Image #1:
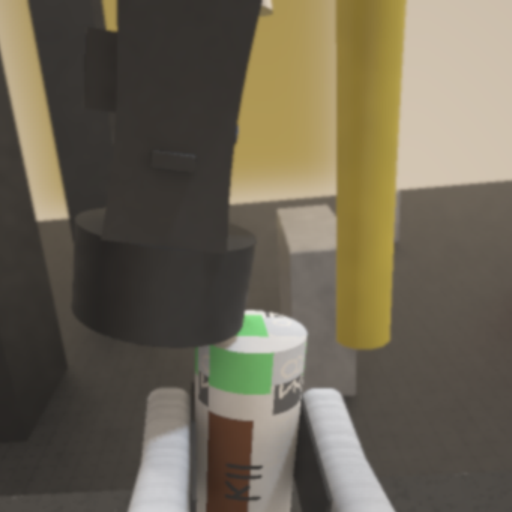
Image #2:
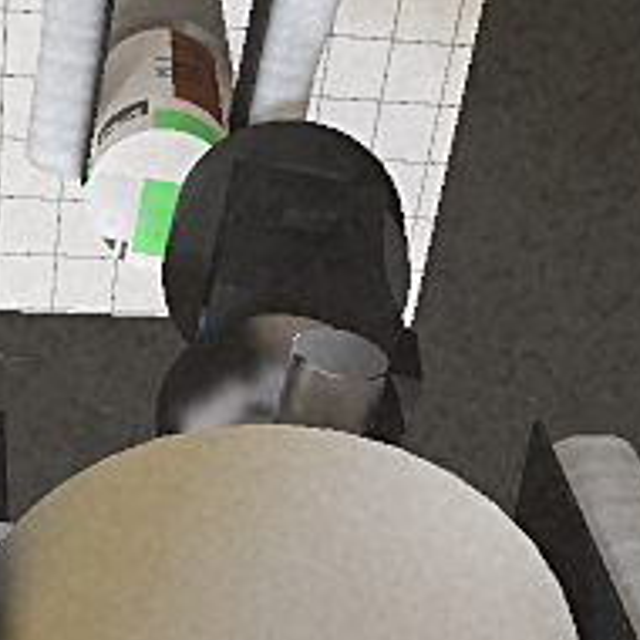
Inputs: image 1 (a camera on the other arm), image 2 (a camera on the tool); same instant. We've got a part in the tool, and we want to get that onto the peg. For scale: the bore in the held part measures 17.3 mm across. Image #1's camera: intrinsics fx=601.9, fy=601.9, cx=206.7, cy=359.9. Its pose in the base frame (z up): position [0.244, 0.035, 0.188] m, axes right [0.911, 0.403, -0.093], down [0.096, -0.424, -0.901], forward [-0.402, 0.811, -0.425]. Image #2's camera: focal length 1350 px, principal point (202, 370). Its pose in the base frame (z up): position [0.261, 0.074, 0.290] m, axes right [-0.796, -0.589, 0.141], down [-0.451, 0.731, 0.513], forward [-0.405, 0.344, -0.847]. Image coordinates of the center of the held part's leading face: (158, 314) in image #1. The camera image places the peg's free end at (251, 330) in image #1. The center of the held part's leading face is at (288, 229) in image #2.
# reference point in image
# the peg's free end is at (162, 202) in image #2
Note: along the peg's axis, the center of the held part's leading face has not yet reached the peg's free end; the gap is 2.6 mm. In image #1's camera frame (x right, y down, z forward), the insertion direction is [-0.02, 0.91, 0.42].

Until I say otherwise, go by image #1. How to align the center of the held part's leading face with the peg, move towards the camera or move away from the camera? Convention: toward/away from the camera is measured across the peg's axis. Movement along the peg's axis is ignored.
away
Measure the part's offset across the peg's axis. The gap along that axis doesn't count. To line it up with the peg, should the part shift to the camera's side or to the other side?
the other side
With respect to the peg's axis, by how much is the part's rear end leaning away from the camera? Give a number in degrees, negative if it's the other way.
1
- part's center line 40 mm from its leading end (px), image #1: (188, 11)
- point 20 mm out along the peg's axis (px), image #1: (258, 197)
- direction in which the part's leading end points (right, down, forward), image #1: [-0.13, 0.91, 0.40]
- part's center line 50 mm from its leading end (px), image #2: (274, 483)
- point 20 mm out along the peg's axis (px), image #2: (163, 281)
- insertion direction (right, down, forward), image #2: [-0.03, -0.50, 0.87]
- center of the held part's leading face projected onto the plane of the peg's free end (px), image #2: (286, 219)
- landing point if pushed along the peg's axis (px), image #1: (158, 330)
